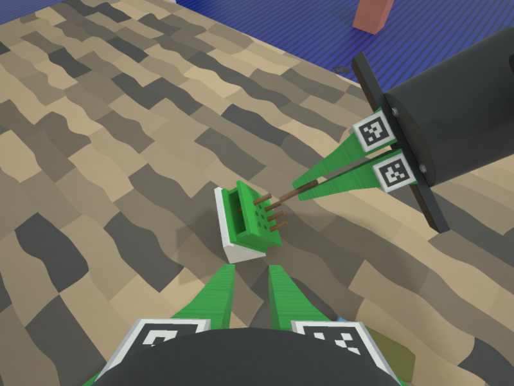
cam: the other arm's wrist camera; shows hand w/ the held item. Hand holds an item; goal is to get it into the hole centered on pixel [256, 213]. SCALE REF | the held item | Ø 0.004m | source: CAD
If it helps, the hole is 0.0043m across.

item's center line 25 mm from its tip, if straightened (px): (312, 184)
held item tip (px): (280, 199)
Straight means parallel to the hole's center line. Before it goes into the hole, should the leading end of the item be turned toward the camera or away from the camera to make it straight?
toward
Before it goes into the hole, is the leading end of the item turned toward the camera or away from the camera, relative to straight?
away
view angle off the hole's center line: 67.3°
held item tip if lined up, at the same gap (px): (282, 201)
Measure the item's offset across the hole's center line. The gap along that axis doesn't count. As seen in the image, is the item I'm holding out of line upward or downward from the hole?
upward
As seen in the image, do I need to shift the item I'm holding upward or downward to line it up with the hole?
downward
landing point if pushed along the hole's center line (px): (254, 212)
